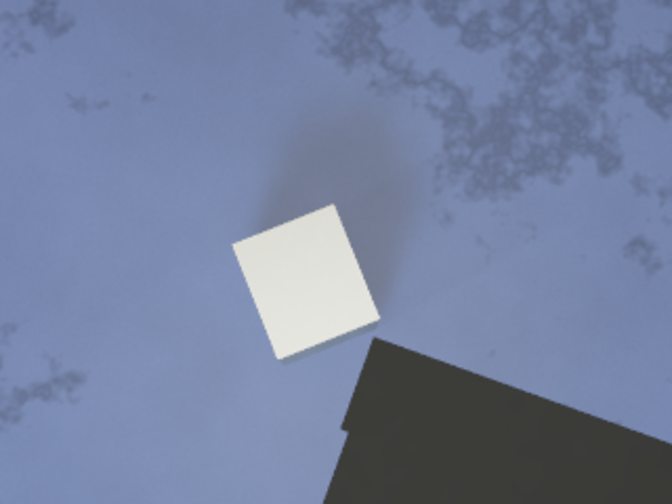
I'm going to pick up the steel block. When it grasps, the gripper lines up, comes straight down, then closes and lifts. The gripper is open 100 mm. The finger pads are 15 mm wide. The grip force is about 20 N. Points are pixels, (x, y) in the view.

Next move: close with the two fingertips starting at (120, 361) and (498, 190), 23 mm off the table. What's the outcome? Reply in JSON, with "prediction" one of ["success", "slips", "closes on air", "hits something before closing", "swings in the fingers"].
{"prediction": "success"}
